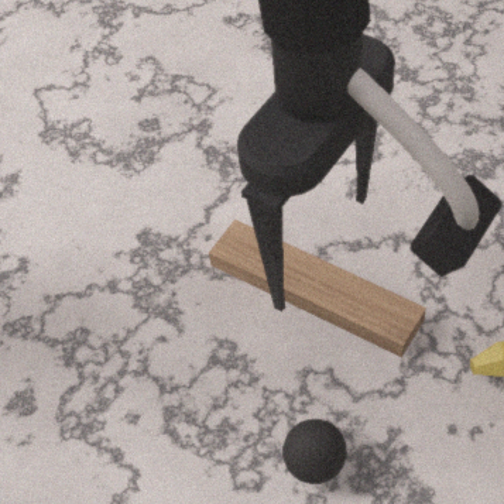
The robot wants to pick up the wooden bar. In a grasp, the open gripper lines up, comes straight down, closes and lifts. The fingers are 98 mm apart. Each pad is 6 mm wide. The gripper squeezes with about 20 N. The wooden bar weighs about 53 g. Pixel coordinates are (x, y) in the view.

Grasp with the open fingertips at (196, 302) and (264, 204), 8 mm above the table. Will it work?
Yes.
